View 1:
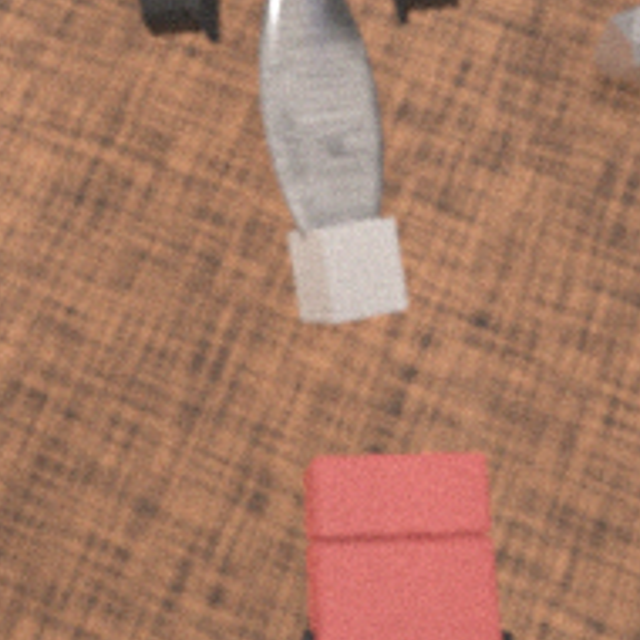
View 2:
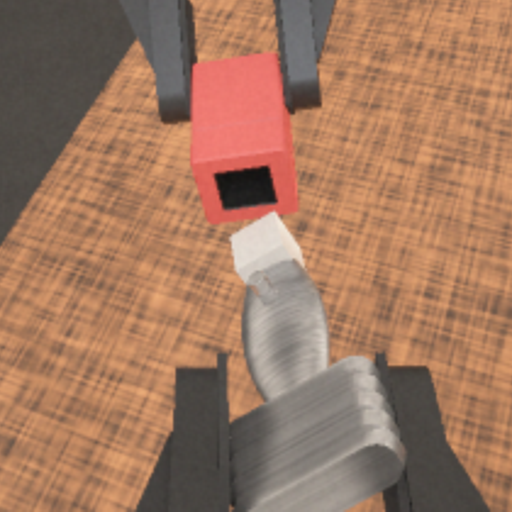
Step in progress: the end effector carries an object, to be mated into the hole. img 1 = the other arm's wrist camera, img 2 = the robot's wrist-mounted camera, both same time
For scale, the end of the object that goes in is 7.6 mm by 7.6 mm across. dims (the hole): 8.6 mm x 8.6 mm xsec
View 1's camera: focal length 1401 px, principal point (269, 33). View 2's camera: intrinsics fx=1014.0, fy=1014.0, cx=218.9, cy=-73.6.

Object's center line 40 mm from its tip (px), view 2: (311, 455)
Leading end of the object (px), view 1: (353, 315)

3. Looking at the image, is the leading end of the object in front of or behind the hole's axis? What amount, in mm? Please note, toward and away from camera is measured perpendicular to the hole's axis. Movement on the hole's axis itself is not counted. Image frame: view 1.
In front, 2.9 mm

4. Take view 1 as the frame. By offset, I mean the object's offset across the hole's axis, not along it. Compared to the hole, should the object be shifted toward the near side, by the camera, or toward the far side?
Toward the far side, 2.9 mm.

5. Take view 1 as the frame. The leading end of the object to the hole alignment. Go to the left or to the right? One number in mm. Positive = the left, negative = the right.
-2.6
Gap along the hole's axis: 12.9 mm

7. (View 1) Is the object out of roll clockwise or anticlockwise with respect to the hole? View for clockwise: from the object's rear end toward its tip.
Anticlockwise

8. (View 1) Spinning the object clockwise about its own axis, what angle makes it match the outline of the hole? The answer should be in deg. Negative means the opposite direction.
20
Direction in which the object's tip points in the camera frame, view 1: [0.15, 0.98, -0.11]
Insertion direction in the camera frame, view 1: [0.03, 0.93, -0.36]
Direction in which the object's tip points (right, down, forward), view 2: [-0.09, -0.30, 0.95]
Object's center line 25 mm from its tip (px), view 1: (313, 51)
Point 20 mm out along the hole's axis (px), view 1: (377, 246)
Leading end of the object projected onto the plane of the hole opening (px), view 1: (361, 459)
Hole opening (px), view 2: (245, 188)

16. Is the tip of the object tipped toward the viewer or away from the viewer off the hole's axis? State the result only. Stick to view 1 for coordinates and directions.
Away

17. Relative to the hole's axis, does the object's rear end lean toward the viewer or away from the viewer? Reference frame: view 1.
Toward
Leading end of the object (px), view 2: (264, 240)

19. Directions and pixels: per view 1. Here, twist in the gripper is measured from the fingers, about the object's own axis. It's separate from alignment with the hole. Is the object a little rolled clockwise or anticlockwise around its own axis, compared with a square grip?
Anticlockwise
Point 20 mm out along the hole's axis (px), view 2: (250, 294)
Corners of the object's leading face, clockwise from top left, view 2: (229, 235), (273, 209), (299, 246), (256, 270)
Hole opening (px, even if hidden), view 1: (390, 461)
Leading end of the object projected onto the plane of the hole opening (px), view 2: (260, 174)

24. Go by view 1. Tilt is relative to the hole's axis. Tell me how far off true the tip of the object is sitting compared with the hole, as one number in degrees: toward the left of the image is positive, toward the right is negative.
-6°

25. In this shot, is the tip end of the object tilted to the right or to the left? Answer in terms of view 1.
It's tilted to the right.

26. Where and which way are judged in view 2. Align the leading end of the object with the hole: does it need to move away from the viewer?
Yes

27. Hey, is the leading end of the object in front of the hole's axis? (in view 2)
Yes
